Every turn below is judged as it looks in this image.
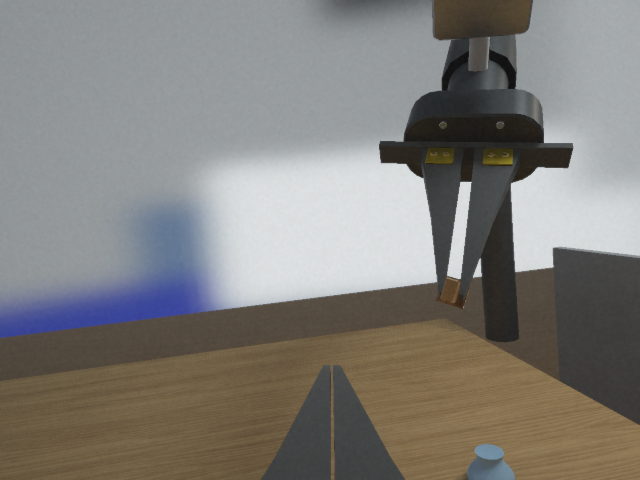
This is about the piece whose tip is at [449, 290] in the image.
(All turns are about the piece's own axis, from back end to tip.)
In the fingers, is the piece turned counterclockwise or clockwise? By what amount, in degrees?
Clockwise, 11.1 deg
